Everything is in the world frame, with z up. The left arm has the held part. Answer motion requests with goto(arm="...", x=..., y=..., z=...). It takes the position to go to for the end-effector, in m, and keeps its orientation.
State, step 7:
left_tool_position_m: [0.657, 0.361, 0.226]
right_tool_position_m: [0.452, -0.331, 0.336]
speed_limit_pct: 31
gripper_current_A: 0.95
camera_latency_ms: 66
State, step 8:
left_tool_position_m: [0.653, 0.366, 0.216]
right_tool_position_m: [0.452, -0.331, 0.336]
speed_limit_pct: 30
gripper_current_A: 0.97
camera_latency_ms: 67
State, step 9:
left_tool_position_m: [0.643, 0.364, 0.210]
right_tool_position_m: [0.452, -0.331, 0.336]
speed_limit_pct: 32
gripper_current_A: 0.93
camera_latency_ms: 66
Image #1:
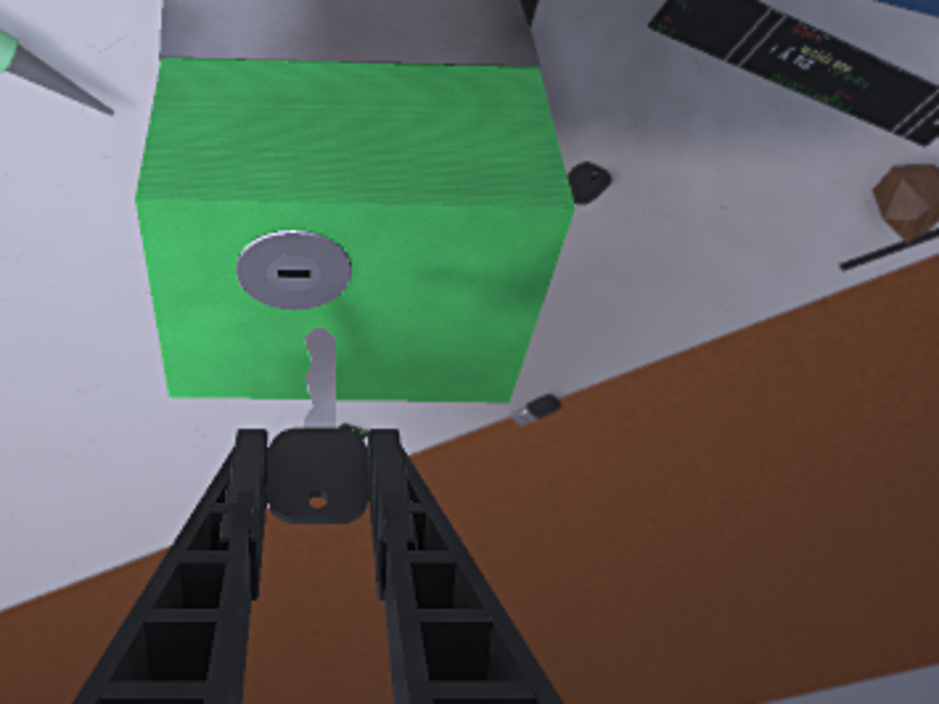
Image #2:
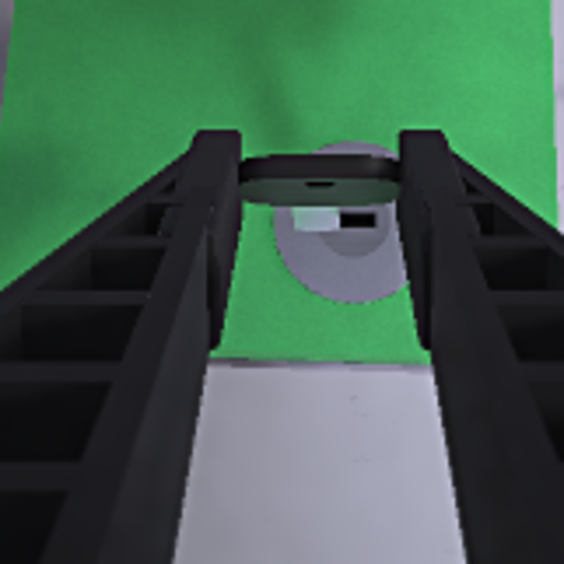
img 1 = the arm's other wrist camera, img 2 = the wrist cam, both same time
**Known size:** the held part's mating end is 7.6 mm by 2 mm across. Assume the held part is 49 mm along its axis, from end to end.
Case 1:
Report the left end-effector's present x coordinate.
0.643 m
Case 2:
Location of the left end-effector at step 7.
[0.657, 0.361, 0.226]
